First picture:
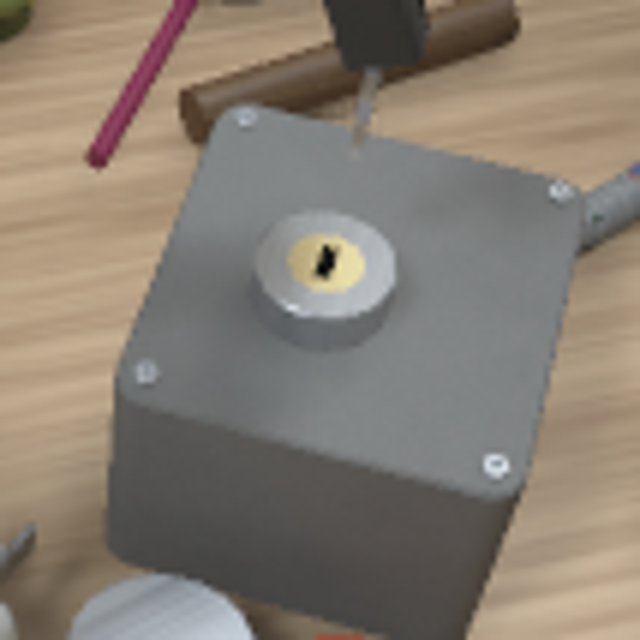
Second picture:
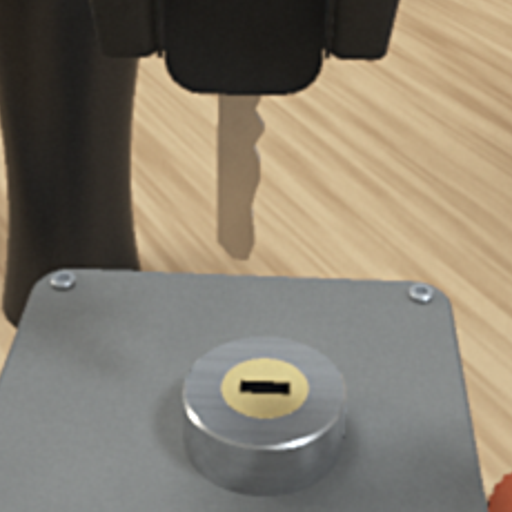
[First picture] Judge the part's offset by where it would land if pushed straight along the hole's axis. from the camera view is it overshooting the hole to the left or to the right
to the right
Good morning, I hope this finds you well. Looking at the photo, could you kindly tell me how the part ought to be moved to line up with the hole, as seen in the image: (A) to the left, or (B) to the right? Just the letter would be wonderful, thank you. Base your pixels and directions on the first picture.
A
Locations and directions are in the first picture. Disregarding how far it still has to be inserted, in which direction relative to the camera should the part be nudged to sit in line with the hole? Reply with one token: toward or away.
toward
